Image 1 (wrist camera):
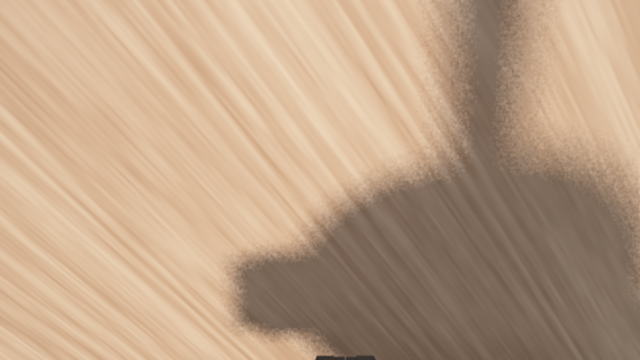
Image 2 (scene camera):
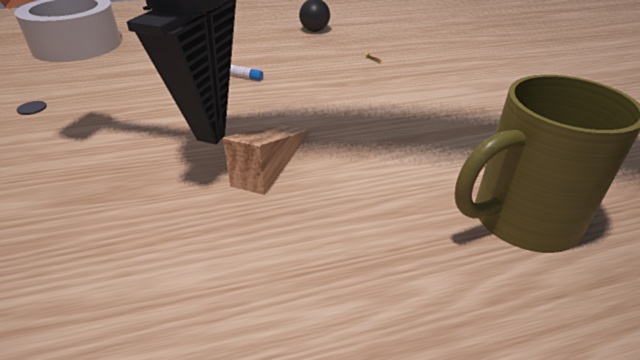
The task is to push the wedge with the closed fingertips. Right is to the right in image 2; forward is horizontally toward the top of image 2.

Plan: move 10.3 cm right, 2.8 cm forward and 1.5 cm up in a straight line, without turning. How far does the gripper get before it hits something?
About 2.1 cm
